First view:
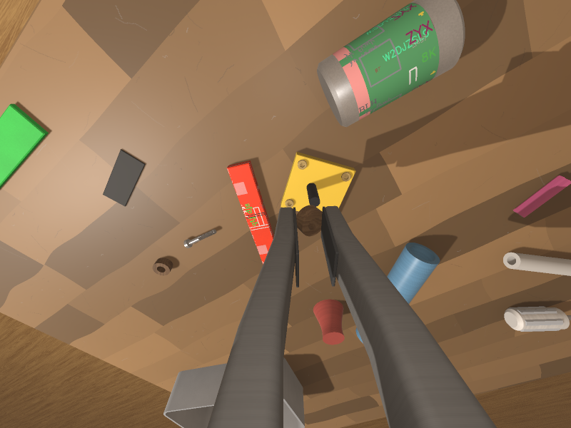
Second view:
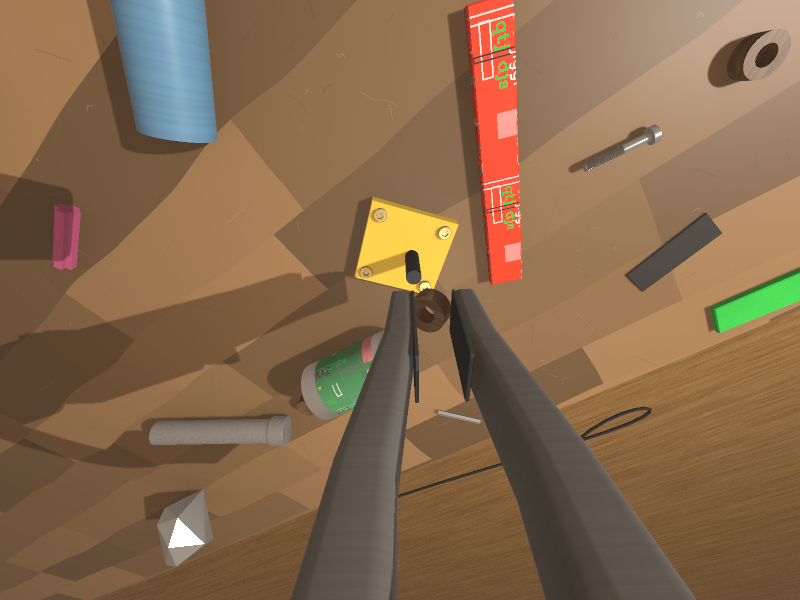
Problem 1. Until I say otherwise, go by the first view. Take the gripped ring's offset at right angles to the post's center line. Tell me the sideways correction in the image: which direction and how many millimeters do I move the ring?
Right, 6 mm

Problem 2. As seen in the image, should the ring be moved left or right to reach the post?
Right

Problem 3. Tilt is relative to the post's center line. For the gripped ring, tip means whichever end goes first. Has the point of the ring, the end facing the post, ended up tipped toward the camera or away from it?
Toward the camera

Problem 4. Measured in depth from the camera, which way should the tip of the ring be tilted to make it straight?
Away from the camera

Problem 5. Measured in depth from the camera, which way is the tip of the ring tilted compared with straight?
Toward the camera

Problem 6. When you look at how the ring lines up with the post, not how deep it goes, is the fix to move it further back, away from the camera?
Yes

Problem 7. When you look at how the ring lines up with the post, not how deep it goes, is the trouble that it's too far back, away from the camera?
No

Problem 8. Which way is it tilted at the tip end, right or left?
left
